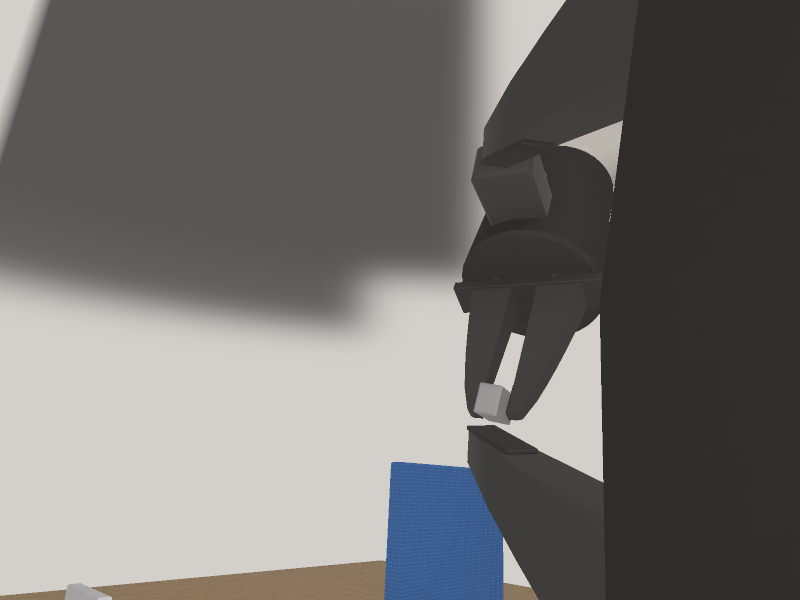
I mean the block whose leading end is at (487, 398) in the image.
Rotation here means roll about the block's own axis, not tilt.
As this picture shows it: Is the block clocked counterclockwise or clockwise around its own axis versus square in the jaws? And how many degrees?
clockwise, 7.6°
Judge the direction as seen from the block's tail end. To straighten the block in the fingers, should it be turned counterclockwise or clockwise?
clockwise
